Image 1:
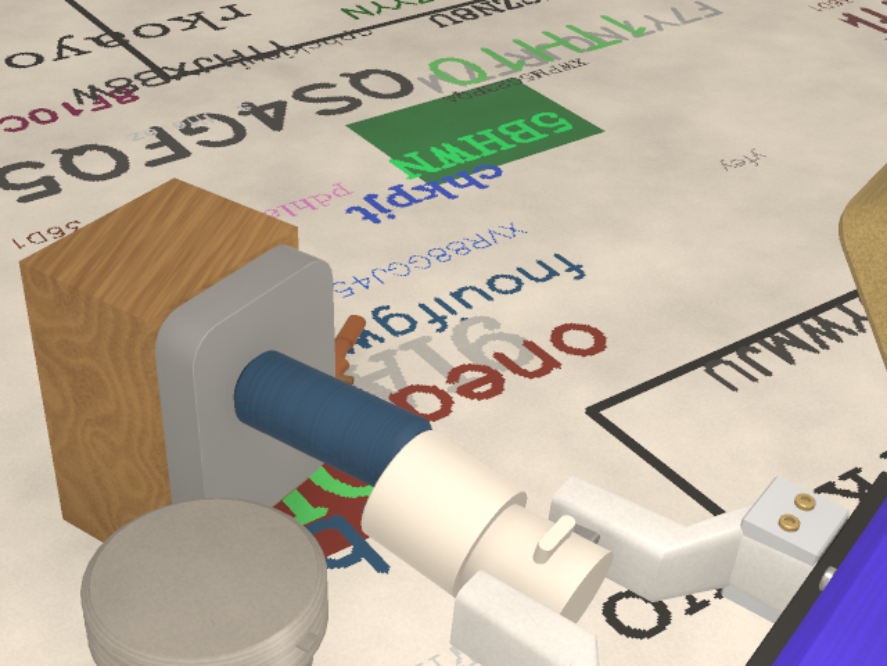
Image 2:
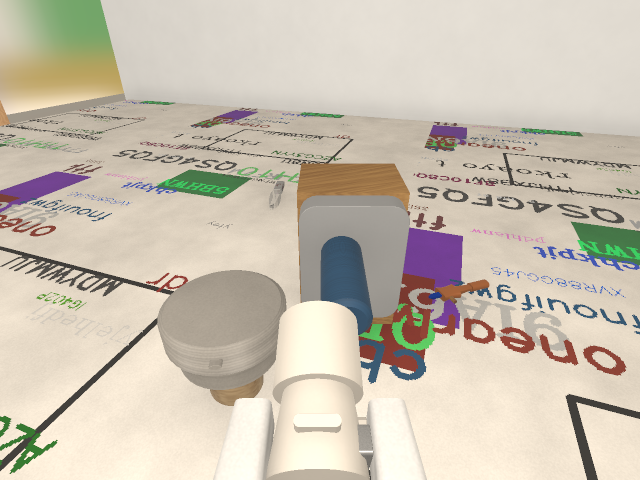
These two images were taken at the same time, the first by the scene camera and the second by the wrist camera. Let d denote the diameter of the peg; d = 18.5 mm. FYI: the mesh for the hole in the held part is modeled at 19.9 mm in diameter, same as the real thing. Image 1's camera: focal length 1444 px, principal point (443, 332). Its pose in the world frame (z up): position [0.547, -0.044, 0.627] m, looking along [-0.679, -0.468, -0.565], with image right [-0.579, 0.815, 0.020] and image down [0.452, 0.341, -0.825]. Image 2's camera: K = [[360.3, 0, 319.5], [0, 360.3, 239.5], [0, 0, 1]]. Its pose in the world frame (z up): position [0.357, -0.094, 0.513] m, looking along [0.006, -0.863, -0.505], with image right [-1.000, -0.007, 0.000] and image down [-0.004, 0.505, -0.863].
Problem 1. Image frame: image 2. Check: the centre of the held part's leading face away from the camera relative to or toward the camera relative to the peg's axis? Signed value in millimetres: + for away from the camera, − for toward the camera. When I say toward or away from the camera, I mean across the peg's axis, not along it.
-2.6
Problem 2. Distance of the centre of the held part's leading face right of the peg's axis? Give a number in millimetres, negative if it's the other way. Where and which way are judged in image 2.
-9.8
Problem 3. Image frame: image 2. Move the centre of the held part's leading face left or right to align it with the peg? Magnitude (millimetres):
9.8 mm right
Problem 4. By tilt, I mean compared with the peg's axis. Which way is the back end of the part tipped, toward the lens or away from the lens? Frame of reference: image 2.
Away from the lens
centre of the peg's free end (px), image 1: (415, 460)
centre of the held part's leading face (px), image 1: (399, 481)
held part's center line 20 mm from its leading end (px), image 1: (474, 534)
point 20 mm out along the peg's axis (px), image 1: (491, 496)
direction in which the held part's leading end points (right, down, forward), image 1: [-0.79, -0.51, 0.33]
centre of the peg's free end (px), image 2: (346, 322)
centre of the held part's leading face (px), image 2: (318, 323)
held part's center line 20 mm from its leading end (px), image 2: (318, 381)
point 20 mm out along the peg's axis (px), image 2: (350, 369)
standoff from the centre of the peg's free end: 2.9 mm
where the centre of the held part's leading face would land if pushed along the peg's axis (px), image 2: (318, 317)
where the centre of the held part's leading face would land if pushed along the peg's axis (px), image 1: (388, 476)
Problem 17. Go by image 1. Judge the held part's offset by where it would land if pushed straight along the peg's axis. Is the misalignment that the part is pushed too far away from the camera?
No
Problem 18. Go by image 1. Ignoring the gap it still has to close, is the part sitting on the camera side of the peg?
Yes
